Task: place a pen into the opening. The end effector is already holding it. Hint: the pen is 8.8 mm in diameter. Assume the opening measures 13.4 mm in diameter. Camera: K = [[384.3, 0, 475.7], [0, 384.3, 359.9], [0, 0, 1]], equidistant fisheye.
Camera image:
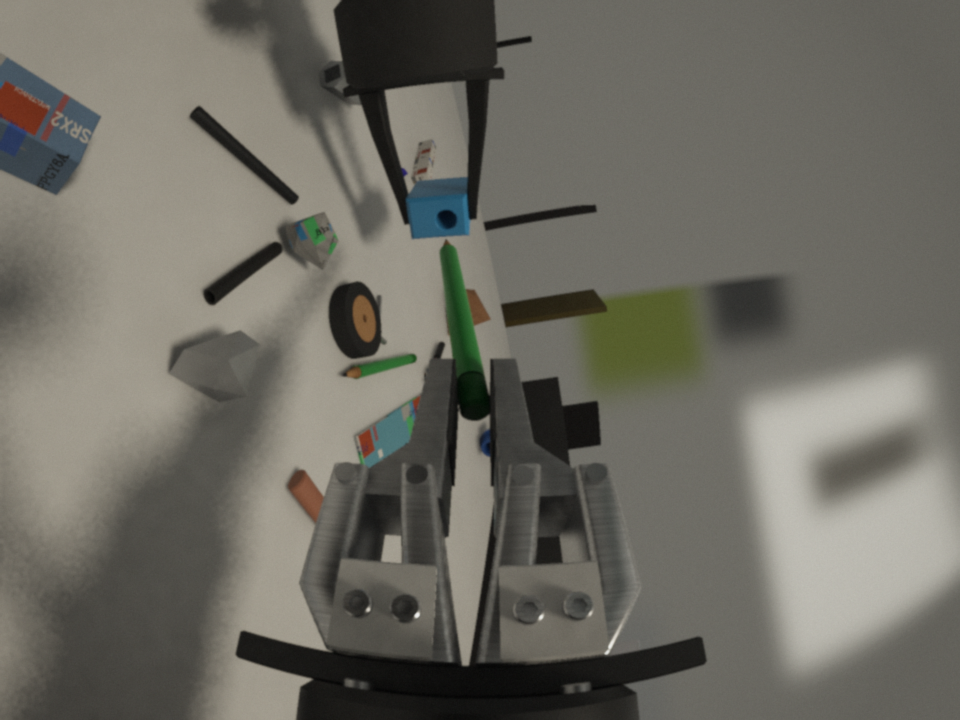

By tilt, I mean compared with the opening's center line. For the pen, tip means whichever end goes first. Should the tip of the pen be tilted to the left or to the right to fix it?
The tip should be tilted to the right.

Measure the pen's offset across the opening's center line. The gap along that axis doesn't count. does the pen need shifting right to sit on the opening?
no

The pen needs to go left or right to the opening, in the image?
Left

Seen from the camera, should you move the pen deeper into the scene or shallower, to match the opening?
Deeper

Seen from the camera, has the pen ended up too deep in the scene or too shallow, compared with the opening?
Too shallow

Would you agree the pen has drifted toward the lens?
Yes

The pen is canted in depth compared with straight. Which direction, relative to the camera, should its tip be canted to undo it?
Toward the camera

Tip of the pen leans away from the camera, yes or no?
Yes

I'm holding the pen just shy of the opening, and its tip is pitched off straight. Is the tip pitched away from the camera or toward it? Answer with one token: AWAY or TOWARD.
AWAY
